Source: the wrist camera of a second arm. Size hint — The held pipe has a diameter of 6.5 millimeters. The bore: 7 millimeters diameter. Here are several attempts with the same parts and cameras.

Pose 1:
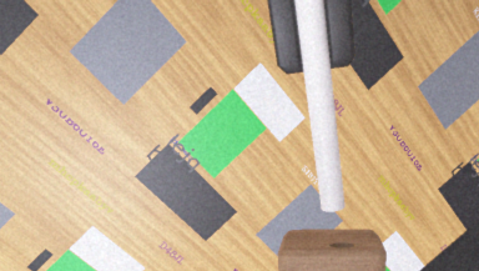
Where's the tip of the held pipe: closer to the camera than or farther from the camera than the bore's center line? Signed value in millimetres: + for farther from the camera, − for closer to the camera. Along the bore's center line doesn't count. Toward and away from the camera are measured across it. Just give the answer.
-3.1
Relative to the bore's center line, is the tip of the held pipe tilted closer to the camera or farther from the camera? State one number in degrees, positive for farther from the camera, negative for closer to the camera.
10
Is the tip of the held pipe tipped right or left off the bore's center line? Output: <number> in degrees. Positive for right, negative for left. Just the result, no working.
6

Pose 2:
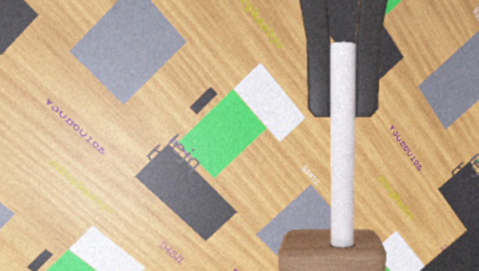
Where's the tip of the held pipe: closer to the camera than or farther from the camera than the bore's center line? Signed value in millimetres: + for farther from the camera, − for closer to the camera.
0.0
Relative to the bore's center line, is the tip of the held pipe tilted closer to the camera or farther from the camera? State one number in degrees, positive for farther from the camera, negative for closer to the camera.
0
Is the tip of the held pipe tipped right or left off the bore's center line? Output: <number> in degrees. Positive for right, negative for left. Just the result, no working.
0

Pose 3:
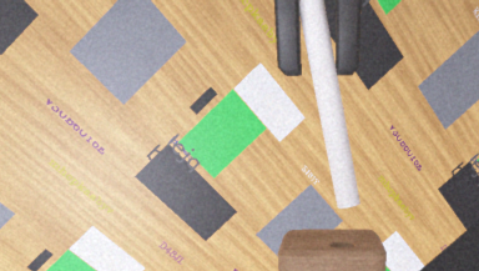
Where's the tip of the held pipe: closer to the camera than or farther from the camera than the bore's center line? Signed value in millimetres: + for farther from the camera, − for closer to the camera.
1.1
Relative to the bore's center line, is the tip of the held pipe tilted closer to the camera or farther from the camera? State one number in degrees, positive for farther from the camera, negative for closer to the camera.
0
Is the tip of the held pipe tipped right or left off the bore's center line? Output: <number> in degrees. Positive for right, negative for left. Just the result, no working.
11

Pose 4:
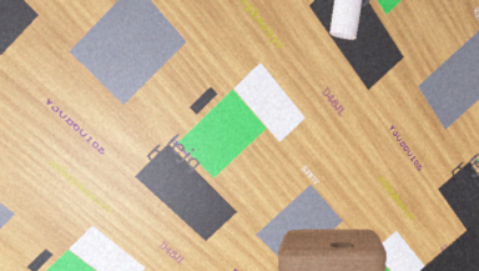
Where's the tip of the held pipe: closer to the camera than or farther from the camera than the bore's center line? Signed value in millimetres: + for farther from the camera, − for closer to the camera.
-2.4
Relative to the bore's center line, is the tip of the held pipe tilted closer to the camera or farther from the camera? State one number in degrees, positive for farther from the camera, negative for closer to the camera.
-1
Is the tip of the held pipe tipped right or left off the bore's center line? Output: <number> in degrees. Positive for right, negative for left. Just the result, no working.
-10

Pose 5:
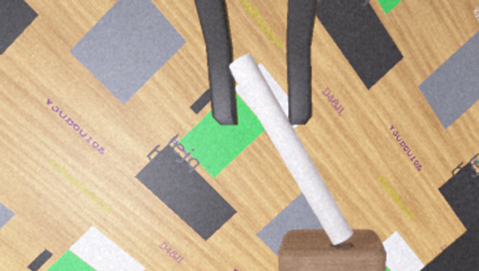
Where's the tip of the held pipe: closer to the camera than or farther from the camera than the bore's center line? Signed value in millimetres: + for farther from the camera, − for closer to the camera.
-3.9
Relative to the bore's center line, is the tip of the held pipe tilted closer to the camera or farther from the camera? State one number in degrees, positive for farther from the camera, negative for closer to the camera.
2
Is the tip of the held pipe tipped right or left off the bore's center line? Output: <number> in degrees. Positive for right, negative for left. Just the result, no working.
30

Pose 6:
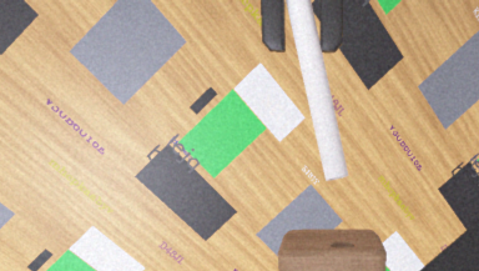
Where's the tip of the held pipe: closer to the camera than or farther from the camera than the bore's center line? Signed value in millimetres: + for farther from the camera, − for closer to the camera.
1.5
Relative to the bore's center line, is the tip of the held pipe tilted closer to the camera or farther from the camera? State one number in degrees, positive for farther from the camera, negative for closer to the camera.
-11
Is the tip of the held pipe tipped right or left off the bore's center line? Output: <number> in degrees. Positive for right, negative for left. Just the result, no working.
13

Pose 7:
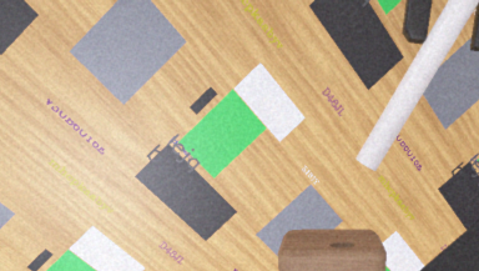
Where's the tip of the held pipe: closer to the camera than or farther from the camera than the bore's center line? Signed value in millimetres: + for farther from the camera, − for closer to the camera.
1.5
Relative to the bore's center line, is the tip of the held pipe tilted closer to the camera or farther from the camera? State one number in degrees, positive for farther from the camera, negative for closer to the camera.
1
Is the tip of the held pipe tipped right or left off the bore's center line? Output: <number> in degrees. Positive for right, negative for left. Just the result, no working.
-31

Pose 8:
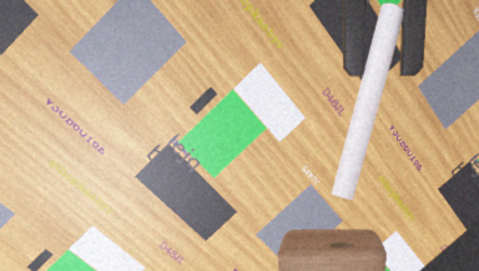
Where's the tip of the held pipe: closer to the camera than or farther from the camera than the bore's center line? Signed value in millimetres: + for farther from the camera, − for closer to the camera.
5.1
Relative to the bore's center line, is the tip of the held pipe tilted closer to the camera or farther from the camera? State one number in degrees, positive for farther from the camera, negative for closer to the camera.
-9
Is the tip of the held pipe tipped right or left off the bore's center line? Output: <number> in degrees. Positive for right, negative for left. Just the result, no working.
-15
